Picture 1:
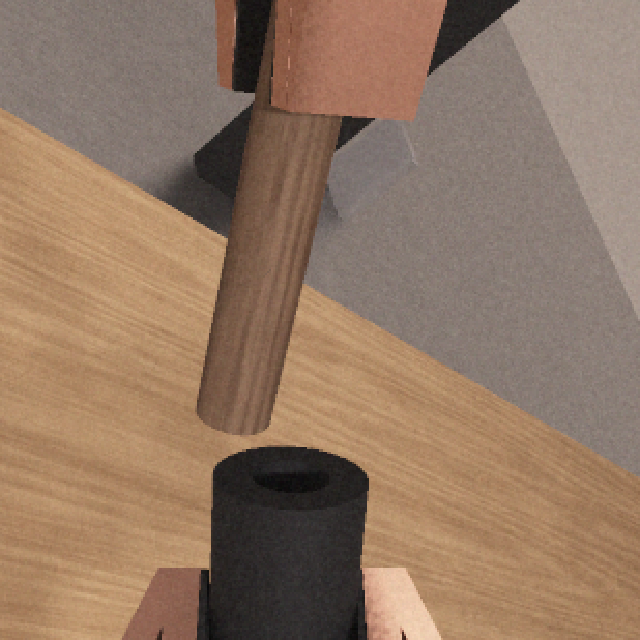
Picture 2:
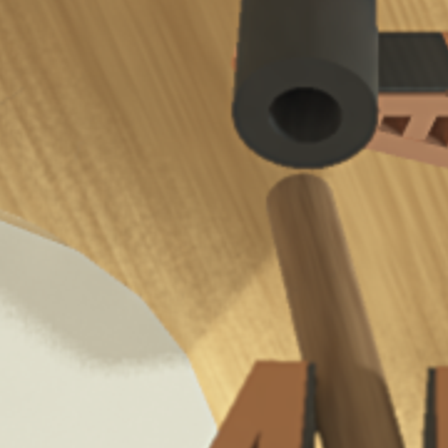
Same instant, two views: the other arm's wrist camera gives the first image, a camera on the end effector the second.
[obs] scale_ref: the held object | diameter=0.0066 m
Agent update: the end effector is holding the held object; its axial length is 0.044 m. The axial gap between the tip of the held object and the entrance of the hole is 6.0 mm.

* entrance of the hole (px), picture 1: [290, 476]
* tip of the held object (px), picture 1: [233, 415]
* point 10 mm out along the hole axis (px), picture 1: [297, 370]
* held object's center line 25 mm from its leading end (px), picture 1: [295, 123]
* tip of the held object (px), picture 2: [299, 201]
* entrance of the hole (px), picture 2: [305, 115]
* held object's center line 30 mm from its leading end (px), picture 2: [357, 426]
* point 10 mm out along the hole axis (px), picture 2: [302, 188]
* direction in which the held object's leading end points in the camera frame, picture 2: [-0.19, -0.70, 0.69]
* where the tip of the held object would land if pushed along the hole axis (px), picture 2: [301, 158]
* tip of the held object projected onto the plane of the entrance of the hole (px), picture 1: [230, 478]
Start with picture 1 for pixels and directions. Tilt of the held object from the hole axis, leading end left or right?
left
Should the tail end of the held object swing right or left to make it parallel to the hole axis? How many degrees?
left, 9 deg
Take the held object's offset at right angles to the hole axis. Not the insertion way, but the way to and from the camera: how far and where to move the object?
1 mm farther from the camera
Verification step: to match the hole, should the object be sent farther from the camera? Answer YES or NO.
YES
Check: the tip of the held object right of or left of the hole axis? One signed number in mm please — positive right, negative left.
-5
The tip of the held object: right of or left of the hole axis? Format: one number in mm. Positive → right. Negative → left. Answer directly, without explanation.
-5
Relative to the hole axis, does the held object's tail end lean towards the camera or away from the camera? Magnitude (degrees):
towards, 8 deg
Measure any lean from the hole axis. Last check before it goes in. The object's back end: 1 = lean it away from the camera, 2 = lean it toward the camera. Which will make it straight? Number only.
1
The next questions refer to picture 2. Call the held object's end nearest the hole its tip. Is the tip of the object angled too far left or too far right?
Too far left
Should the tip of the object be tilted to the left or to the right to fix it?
The tip should be tilted to the right.
